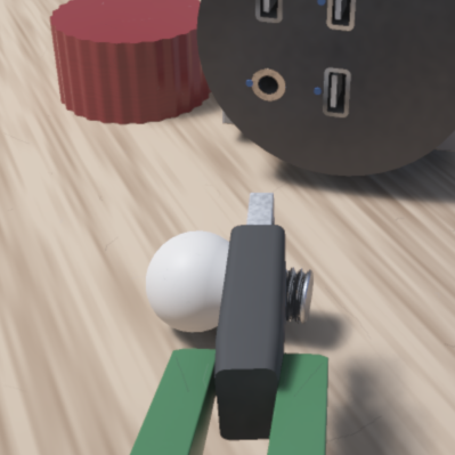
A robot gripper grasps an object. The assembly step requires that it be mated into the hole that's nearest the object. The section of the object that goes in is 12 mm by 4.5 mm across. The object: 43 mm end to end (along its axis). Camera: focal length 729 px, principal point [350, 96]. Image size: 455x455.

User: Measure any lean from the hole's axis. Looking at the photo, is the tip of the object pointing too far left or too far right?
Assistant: It's pointing too far left.

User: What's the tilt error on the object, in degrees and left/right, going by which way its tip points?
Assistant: 11° left

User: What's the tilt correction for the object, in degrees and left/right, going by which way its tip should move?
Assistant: 11° right

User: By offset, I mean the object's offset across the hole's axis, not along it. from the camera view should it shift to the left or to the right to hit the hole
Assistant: to the right

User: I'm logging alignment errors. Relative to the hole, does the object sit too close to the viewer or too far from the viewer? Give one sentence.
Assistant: It sits too close to the viewer.
